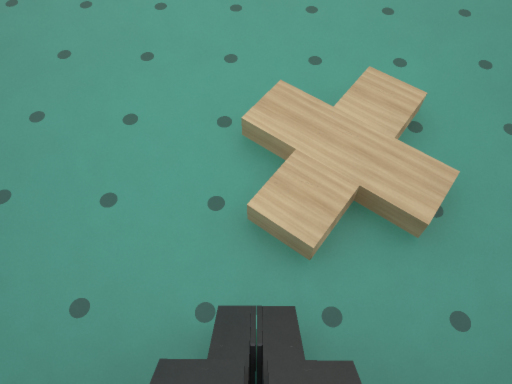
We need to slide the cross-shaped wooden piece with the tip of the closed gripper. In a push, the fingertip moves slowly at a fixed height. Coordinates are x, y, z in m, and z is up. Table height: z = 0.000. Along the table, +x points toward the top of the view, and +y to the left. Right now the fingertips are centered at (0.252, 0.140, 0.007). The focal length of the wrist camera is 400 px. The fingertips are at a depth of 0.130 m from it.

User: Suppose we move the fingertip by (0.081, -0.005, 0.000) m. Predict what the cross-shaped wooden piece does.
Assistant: It slides, and turns clockwise by about 35° (seen from above).

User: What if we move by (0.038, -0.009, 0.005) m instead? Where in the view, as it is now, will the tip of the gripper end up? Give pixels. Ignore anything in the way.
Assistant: (281, 214)
